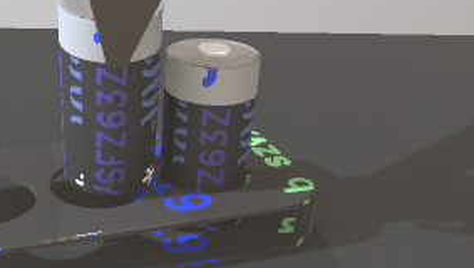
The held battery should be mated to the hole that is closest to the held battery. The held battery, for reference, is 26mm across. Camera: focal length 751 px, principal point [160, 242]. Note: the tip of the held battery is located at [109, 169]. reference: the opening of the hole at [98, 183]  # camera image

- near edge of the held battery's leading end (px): [109, 196]
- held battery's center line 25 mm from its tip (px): [109, 92]
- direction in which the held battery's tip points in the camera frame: [-0.05, 0.77, 0.64]
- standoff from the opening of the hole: 0.0028 m
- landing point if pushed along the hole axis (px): [109, 178]
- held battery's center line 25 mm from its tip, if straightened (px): [109, 87]
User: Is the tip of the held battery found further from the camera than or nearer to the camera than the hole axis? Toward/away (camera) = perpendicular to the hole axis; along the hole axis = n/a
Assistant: further
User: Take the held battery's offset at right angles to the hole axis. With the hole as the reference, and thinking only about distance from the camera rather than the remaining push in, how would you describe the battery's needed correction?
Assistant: Closer to the camera
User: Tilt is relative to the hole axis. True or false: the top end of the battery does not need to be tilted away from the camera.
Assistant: False
